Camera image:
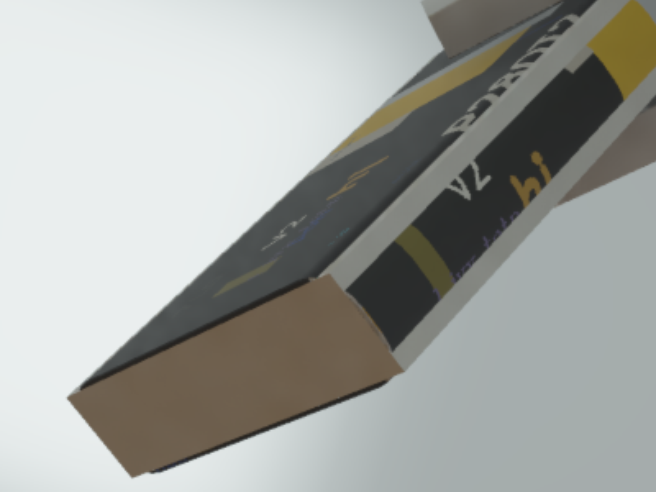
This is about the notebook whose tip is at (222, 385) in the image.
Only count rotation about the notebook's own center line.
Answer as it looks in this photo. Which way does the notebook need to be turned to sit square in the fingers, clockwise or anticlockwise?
clockwise
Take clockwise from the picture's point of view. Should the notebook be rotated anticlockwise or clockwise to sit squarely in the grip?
clockwise
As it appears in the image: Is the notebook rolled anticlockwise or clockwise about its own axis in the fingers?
anticlockwise
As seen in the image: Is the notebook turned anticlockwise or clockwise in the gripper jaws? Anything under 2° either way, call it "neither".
anticlockwise
